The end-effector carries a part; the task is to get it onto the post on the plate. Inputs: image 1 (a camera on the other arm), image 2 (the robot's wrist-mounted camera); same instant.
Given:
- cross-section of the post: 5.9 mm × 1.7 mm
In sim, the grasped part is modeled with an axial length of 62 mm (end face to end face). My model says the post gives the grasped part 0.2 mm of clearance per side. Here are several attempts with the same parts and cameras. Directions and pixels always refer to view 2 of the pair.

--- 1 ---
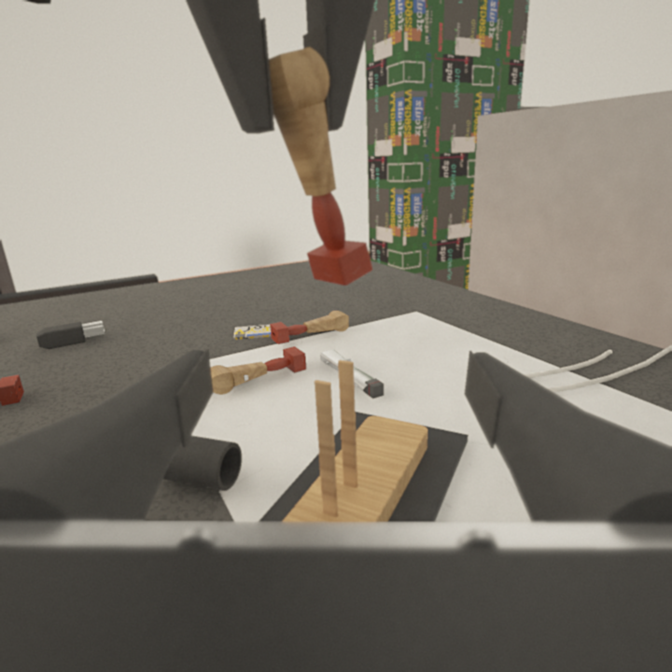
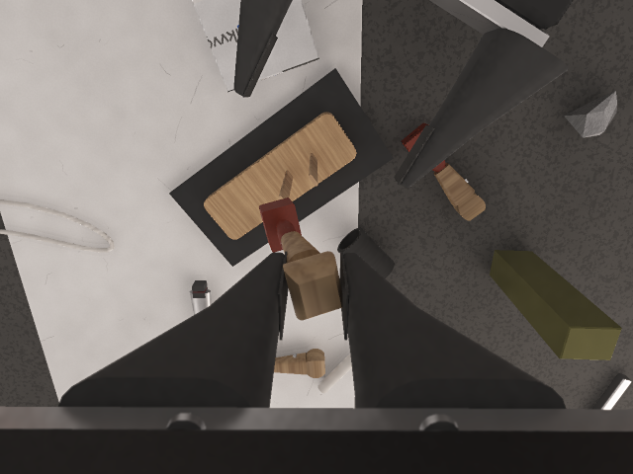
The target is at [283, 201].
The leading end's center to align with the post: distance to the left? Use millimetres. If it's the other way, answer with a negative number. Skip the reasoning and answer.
0
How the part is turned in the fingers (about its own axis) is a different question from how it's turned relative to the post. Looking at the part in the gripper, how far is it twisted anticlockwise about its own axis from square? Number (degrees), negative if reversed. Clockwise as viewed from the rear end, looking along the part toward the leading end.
+12.2
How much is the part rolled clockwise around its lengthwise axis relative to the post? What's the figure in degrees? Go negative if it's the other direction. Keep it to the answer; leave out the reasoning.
+23.7
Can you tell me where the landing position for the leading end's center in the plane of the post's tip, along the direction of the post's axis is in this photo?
[284, 197]
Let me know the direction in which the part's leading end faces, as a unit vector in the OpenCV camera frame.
[-0.25, -0.34, 0.91]

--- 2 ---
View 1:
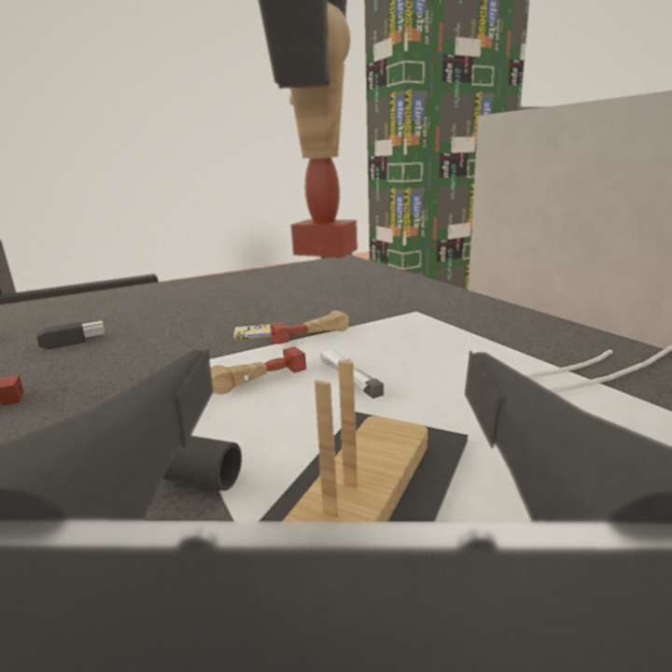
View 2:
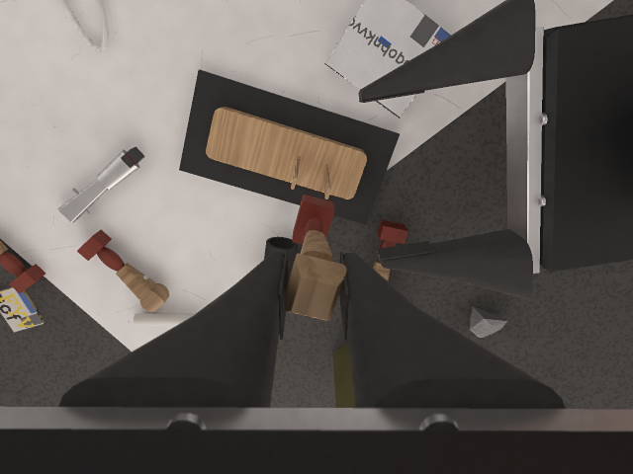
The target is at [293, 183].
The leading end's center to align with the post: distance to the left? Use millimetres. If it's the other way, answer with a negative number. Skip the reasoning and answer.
+10
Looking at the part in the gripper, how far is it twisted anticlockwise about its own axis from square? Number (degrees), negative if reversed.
-14.9
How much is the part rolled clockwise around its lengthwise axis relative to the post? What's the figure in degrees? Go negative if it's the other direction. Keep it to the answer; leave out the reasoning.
-1.8
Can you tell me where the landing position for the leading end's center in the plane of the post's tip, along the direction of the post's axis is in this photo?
[313, 190]
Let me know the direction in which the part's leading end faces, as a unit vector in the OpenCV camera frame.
[-0.01, -0.37, 0.93]
